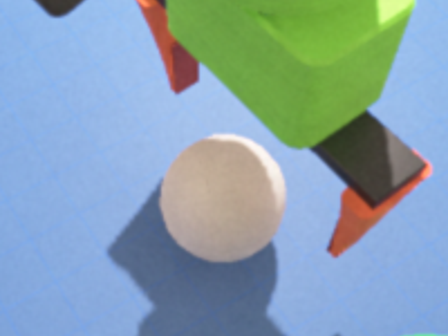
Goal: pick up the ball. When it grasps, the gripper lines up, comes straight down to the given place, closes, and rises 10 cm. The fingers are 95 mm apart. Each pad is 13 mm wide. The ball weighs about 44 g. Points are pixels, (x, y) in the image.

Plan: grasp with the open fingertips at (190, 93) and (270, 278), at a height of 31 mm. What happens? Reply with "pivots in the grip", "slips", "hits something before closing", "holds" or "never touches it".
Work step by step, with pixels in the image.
Way in: clear.
The fingers overlap it by 21 mm from their tips.
Width at the pads: 49 mm
Once gripped, the pads press on it about 10° from head-on.
Weight: about 44 g
Center of mass: (223, 199), 4 mm horizontally from the middle of where it's gripped
The pads can hold that.
Answer: holds
